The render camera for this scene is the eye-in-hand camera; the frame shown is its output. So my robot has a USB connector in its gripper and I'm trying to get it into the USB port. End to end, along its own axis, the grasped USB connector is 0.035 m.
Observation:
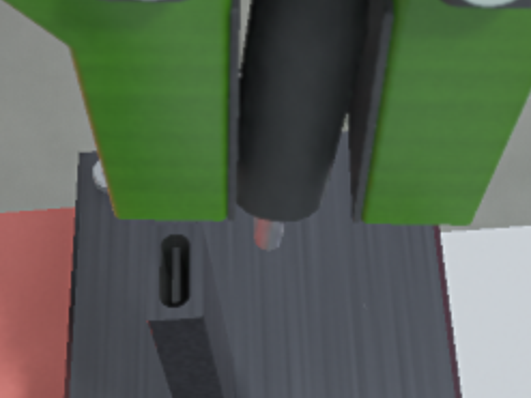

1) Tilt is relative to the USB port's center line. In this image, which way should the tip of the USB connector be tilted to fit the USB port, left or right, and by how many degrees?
Right, 12 degrees
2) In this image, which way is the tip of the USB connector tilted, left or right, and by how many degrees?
Left, 12 degrees
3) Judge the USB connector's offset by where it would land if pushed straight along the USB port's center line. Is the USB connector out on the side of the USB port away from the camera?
No
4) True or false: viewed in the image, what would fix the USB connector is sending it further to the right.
False
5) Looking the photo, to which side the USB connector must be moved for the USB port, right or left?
Left
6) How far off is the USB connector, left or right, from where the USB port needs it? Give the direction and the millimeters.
10.0 mm right
